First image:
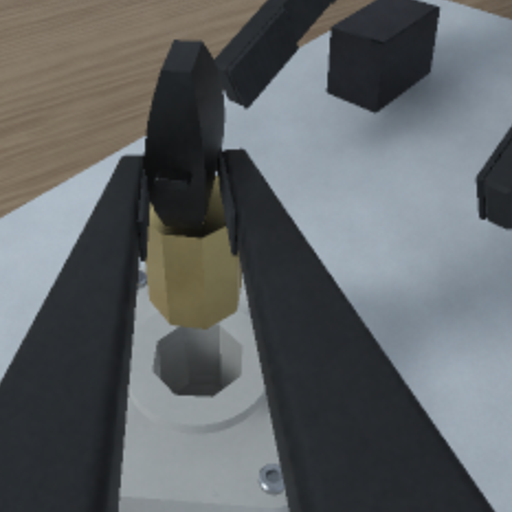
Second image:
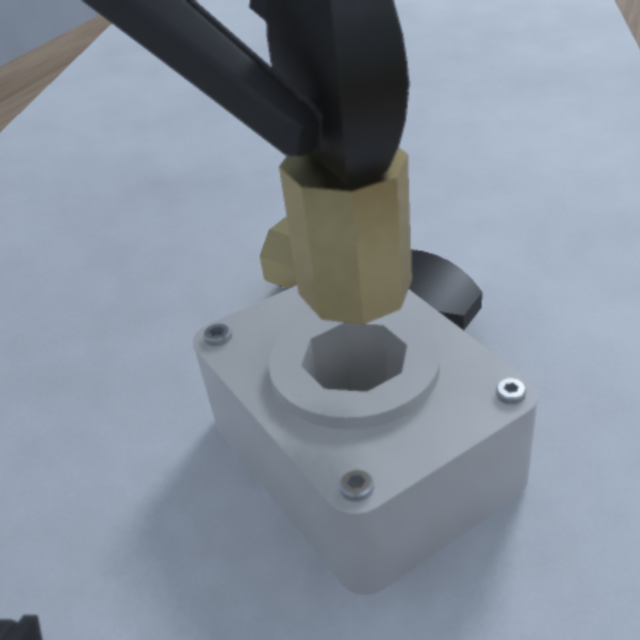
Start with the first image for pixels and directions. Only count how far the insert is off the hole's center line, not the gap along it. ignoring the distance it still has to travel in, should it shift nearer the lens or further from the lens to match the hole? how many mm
nearer the lens, 2.8 mm

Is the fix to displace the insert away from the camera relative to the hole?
No

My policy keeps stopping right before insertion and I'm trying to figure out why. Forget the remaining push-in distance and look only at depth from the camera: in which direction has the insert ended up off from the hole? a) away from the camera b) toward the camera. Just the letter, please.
a
